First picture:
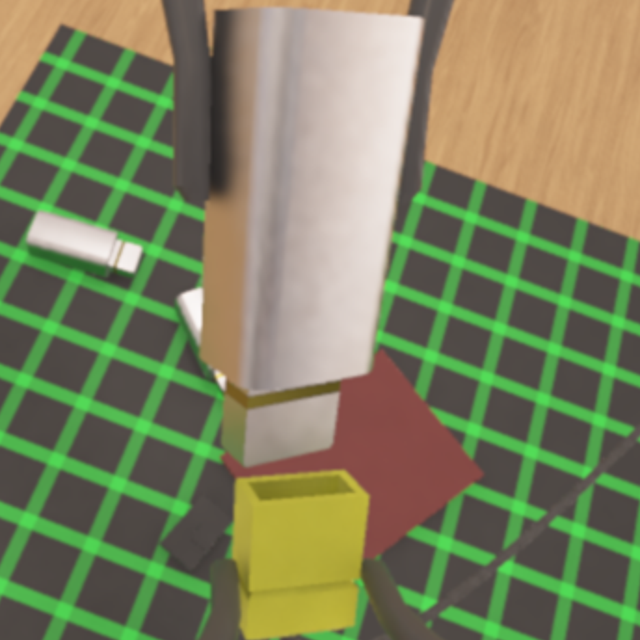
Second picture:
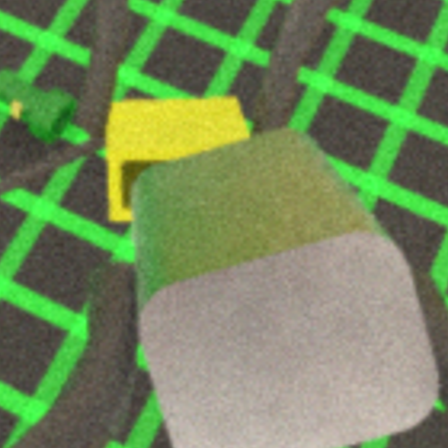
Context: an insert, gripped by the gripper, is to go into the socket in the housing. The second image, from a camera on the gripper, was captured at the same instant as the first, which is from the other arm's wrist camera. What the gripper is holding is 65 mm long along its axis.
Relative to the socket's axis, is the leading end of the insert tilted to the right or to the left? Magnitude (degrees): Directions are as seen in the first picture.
2 deg left
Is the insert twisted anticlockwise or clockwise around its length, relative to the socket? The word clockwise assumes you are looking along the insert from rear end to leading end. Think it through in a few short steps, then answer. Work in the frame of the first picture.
Across its leading end, its midline runs from (234, 457) to (317, 439)
Matched to the socket, that would run from (229, 451) to (322, 444)
So it's rolled about 15° anticlockwise
Answer: Anticlockwise
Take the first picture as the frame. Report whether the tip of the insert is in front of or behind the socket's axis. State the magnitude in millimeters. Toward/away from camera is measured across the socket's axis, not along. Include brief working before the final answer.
The first picture: leading end at (276, 448), socket at (301, 487)
The second picture: leading end at (226, 188), socket at (181, 183)
Let g be the gap along the axis, d the offset away from the first picture's camera, and s the offset to the right in the first picture
s ≈ -4.7 mm
In the first picture it looks 6.3 mm out along the axis: 0.9 g + 0.43 d + 0.01 s = 6.3
In the second picture it looks 1.5 mm out along the axis: 0.32 g + 0.84 d - 0.44 s = 1.5
Solving: g = 9.0 mm, d = -4.1 mm
Answer: 4.1 mm in front
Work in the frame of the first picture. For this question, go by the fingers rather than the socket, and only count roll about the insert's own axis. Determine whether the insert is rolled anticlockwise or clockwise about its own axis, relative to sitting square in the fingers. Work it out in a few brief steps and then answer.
Across its leading end, its midline runs from (234, 457) to (317, 439)
Square in the fingers, that would run from (228, 450) to (323, 446)
So it's rolled about 18° anticlockwise
Answer: Anticlockwise
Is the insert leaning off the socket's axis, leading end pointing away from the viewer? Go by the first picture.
Yes
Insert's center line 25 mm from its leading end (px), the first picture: (290, 307)
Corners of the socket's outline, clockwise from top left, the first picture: (247, 482), (339, 474), (356, 492), (260, 501)
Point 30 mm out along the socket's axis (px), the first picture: (314, 323)
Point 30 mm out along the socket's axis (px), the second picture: (193, 260)
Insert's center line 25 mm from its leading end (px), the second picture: (244, 236)
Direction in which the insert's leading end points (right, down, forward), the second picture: [0.03, -0.14, 0.99]
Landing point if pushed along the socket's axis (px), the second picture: (220, 168)
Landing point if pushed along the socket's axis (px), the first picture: (273, 495)
